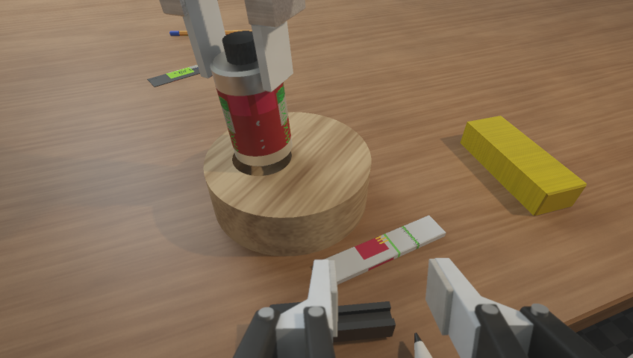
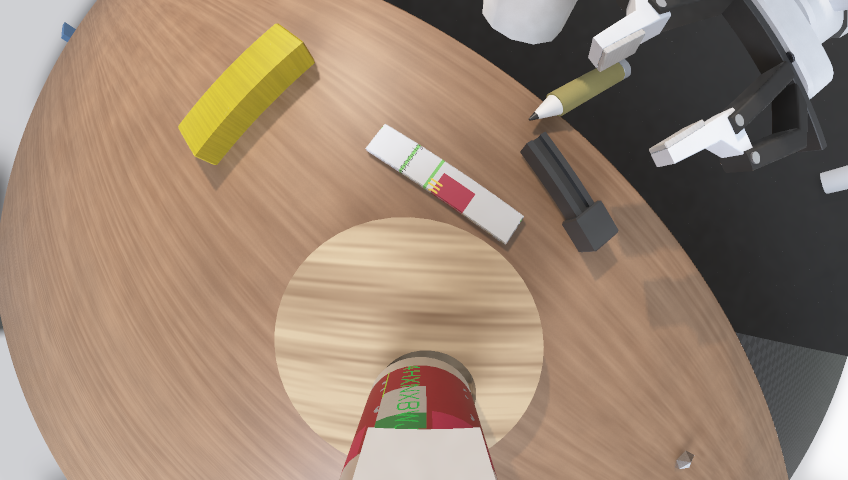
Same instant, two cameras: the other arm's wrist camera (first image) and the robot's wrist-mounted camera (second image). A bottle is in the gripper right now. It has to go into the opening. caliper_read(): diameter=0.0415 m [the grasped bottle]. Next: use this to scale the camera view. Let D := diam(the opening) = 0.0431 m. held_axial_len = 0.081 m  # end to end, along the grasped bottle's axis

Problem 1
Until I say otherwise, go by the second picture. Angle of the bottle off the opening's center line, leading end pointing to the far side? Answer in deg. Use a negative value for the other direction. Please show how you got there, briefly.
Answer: Leading end at x=420, y=399
20 mm back along its center line: x=420, y=426
If it were straight, that would be at x=417, y=423
The difference has a component of 2.6 px to the far side
At about 2.26 px/mm, that's 2.6 / 2.26 = 1.2 mm
Its back end leans asin(1.2 / 20) = 3° that way, so its leading end points to the near side
Answer: -3
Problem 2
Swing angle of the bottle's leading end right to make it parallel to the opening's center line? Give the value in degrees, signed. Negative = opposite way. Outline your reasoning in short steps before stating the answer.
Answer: Leading end at x=420, y=399
20 mm back along its center line: x=420, y=426
If it were straight, that would be at x=417, y=423
The difference has a component of 2.4 px right
At about 2.83 px/mm, that's 2.4 / 2.83 = 0.8 mm
Its back end leans asin(0.8 / 20) = 2° that way, so its leading end points left
Answer: 2
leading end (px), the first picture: x=264, y=149
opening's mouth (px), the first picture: x=262, y=156
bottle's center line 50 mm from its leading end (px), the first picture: x=250, y=86
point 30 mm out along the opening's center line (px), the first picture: x=257, y=121
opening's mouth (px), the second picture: x=426, y=396
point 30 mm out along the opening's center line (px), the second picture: x=423, y=432
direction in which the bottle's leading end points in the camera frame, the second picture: [0.00, 0.00, 1.00]
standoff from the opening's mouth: 5.1 mm
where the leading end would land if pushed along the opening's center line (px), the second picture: x=421, y=394
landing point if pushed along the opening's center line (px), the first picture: x=264, y=155
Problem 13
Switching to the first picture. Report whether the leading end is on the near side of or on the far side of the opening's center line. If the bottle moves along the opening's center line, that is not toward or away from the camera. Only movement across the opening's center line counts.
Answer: far side
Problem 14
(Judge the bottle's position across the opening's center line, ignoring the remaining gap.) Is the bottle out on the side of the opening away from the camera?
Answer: Yes
